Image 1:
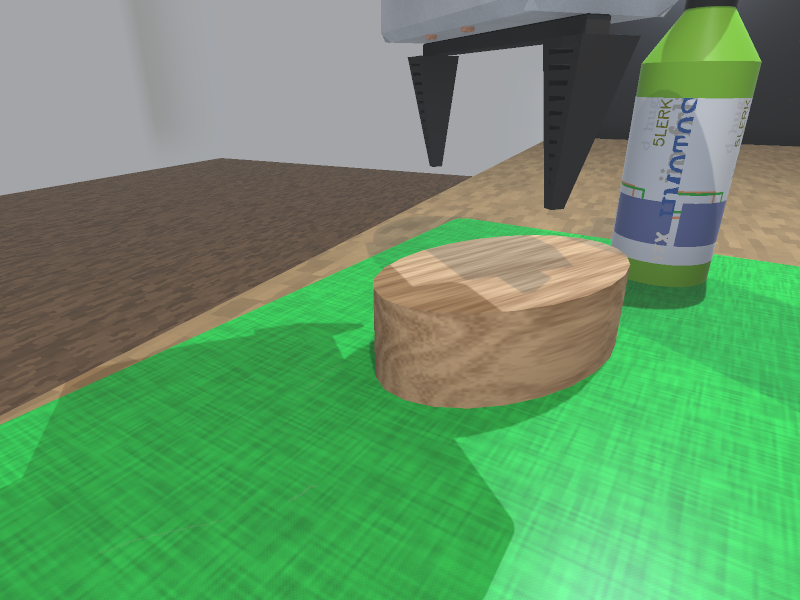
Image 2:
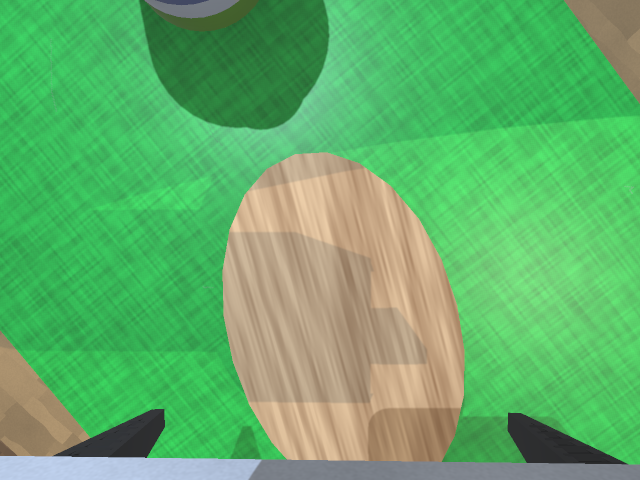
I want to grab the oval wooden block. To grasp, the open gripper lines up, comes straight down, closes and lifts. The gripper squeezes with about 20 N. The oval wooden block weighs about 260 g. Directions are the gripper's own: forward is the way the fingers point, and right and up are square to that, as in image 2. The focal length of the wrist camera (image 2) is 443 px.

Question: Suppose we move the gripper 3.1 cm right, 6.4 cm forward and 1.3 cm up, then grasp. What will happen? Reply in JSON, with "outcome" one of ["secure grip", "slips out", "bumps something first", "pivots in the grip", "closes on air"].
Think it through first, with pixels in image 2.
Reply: Open fingertips: [287, 320] and [523, 321]
Their height above the table: 1.9 cm
Way in: a finger hits the oval wooden block at [281, 343].
Answer: {"outcome": "bumps something first"}
